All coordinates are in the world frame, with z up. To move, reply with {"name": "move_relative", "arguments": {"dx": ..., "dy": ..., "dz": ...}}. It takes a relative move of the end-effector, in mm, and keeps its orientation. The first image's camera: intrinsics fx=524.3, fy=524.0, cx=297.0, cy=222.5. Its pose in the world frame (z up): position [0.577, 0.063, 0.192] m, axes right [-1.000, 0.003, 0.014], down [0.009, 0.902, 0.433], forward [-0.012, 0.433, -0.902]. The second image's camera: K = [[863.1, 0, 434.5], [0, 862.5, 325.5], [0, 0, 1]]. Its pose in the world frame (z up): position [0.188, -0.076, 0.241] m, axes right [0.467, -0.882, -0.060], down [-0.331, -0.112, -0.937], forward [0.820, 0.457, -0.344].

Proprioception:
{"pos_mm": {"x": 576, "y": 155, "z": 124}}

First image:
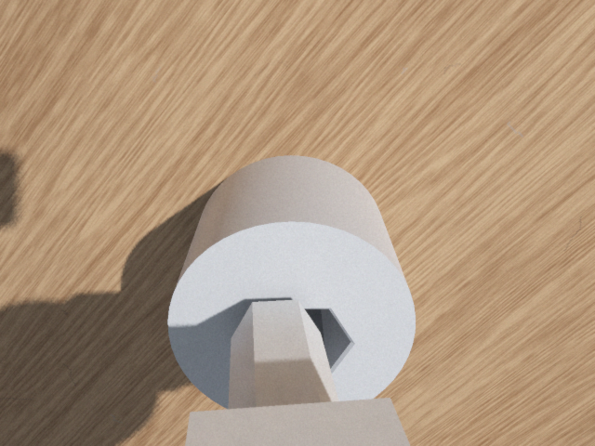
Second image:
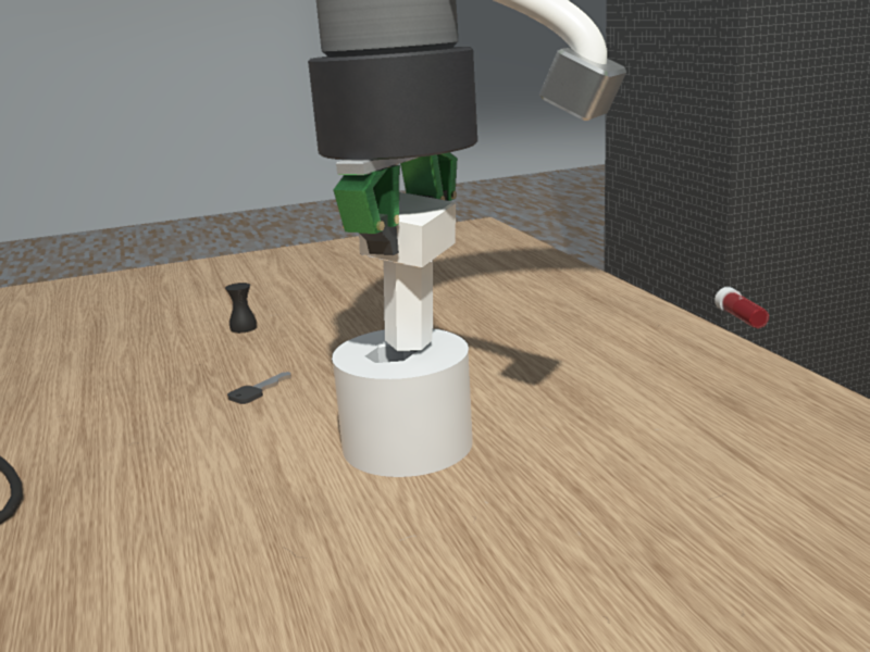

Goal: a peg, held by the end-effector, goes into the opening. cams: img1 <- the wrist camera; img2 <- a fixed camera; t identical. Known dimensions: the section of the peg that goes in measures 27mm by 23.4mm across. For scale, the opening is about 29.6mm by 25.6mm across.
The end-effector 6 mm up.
{"name": "move_relative", "arguments": {"dx": 0, "dy": 0, "dz": 6}}
